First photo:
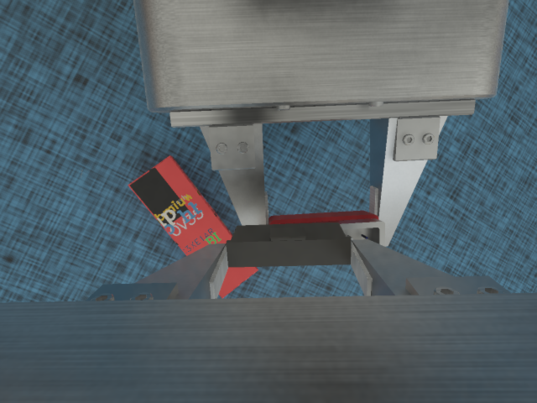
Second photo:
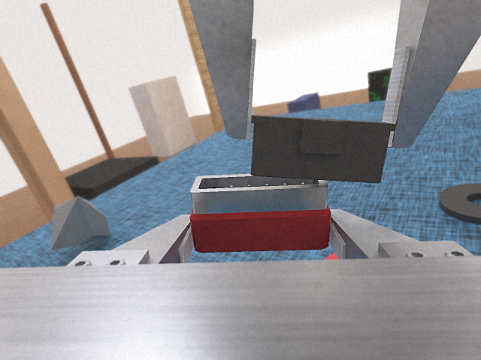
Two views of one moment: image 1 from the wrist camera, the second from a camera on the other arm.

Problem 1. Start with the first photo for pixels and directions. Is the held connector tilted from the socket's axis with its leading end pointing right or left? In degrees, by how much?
5.8° right
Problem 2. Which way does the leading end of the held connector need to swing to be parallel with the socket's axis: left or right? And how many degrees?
5.8° left
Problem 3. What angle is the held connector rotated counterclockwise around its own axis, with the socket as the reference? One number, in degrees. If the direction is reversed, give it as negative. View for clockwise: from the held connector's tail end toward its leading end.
0.0
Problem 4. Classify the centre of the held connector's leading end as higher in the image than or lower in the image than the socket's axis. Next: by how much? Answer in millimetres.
4 mm higher
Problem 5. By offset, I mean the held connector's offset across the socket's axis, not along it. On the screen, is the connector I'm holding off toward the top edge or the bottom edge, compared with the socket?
top
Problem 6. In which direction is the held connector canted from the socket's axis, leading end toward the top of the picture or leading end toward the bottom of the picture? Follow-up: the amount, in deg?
9.2° up
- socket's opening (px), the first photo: (330, 241)
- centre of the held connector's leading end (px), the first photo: (287, 234)
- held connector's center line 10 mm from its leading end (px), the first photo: (288, 244)
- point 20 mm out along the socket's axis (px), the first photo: (346, 254)
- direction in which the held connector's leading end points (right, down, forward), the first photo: [0.05, -0.26, 0.96]
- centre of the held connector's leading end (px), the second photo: (312, 176)
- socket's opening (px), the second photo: (257, 181)
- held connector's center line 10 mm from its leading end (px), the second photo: (316, 144)
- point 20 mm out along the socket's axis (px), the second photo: (255, 121)
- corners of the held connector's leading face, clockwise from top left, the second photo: (250, 169), (370, 176), (381, 183), (250, 176)
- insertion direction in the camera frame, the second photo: [0.06, 0.91, 0.41]
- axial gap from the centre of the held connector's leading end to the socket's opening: 3 mm
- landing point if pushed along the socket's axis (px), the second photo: (312, 184)
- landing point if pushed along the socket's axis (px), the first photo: (286, 232)
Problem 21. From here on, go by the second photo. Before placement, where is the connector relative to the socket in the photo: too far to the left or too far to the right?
It's too far to the right.
